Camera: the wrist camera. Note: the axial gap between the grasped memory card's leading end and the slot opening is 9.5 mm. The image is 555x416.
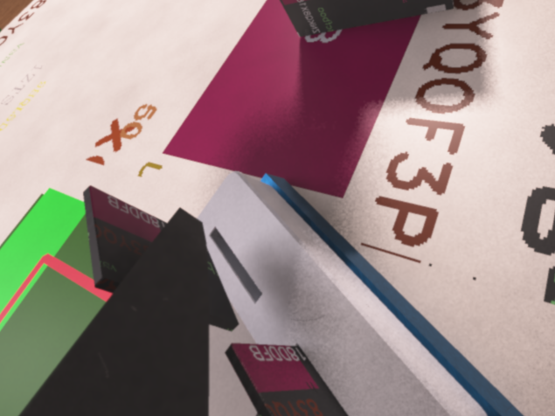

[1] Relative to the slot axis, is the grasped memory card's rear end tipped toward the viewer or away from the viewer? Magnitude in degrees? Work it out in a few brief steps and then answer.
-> If it were straight, the grasped memory card would be seen about 46° from end-on
It's seen about 47° from end-on
Its rear end leans 47 - 46 = 1° away from the viewer, so its leading end points toward the viewer
Answer: 1° away

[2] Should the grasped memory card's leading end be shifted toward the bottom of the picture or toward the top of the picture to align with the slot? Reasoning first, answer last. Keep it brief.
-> Leading end at (217, 282), slot at (233, 261)
Gap along the axis ≈ 9.5 mm
Pushed straight in, it lands at (246, 287)
Its miss has a component of 22.3 px toward the bottom of the picture
Scale that way ≈ 4.51 px/mm
Offset = 22.3 / 4.51 = 4.9 mm
Answer: up

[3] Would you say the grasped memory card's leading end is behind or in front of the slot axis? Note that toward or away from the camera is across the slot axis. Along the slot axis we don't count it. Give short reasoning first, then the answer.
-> Leading end at (217, 282), slot at (233, 261)
Gap along the axis ≈ 9.5 mm
Pushed straight in, it lands at (246, 287)
Its miss has a component of 18.1 px toward the viewer
Scale that way ≈ 3.02 px/mm
Offset = 18.1 / 3.02 = 6.0 mm
Answer: in front

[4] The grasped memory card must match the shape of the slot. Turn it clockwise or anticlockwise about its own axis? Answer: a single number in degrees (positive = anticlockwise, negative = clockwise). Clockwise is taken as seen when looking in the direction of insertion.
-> 5
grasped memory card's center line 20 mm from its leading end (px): (145, 252)
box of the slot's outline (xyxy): [209, 227, 261, 302]
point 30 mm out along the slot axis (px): (128, 237)
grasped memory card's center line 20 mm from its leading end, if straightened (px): (140, 268)
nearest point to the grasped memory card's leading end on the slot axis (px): (205, 255)
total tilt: 8°
